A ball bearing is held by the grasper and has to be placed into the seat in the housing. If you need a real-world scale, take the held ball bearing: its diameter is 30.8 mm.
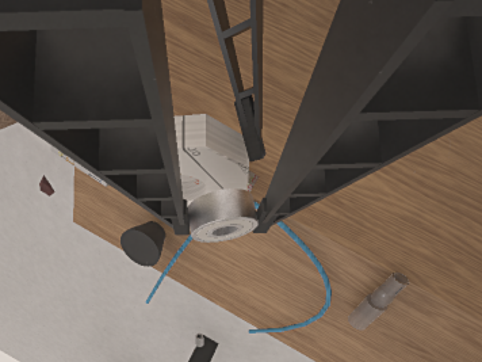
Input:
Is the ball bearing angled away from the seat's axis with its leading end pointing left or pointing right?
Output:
left
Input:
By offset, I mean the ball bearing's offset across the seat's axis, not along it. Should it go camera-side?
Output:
No.
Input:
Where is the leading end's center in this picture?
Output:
(219, 205)
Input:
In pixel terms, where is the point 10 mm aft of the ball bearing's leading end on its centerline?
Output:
(223, 225)
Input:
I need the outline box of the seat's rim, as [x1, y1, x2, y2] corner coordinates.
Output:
[150, 174, 206, 201]
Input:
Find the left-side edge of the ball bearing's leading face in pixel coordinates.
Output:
(187, 210)
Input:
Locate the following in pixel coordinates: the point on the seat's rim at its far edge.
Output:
(180, 201)
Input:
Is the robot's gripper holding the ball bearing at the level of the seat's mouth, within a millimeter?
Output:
no
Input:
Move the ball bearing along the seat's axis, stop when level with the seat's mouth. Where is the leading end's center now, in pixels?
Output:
(219, 161)
